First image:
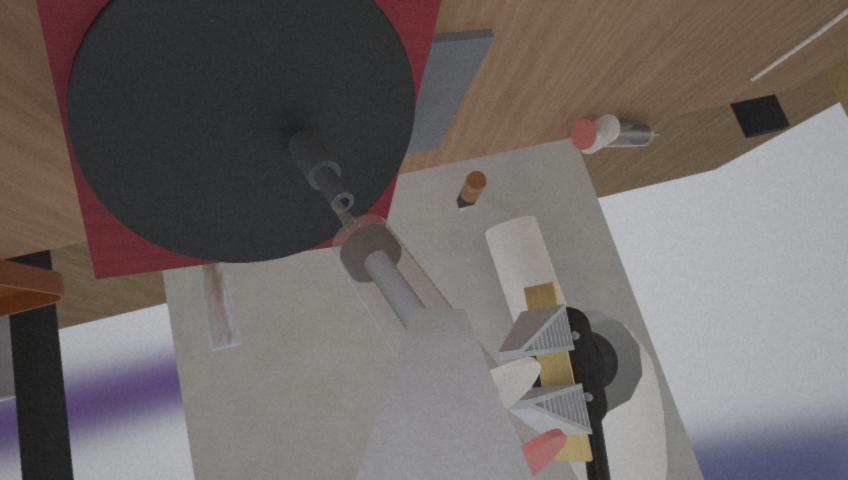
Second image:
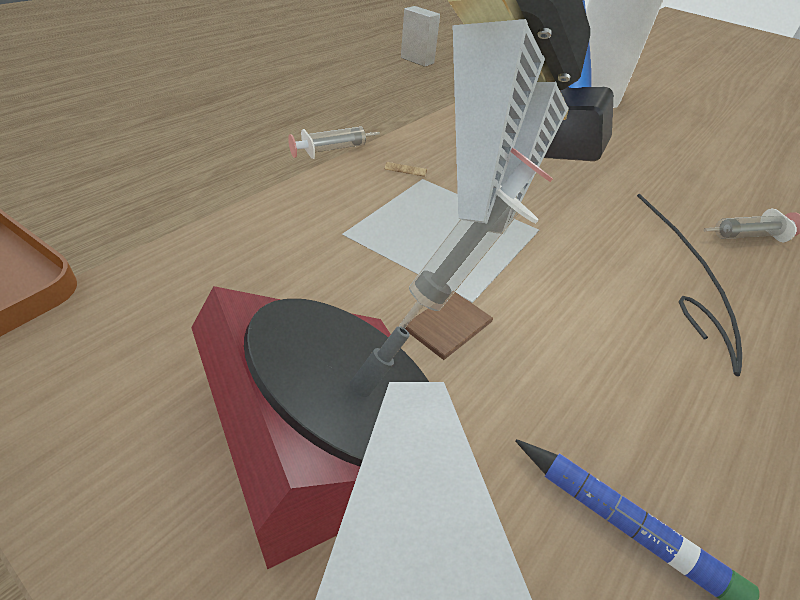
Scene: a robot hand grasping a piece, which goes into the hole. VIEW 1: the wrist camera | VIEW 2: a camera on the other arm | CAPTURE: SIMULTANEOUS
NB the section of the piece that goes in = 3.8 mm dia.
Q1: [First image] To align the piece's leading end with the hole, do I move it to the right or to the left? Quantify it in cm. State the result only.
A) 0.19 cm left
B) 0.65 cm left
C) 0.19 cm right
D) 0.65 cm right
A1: C

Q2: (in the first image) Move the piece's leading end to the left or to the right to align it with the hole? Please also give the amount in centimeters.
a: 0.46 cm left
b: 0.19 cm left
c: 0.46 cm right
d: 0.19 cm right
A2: d

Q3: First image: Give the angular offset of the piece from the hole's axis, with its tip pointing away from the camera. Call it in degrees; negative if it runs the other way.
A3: -1

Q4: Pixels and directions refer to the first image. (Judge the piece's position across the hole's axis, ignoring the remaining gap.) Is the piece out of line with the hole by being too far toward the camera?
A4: Yes
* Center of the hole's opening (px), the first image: x=343, y=203
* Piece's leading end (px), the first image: x=335, y=203
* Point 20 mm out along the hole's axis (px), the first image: x=369, y=242
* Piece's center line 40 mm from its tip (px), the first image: x=396, y=290
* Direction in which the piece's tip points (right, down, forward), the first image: [-0.50, -0.61, 0.62]
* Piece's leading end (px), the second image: x=401, y=327
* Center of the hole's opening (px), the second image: x=403, y=331
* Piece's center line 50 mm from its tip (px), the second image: x=468, y=242
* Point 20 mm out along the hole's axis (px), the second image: x=428, y=298
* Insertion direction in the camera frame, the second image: [-0.55, 0.74, 0.37]
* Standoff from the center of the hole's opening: 0.01 cm
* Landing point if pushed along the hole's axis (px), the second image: x=401, y=327
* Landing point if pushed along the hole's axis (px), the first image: x=335, y=202

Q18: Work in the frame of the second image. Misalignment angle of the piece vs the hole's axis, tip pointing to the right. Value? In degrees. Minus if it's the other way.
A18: -1
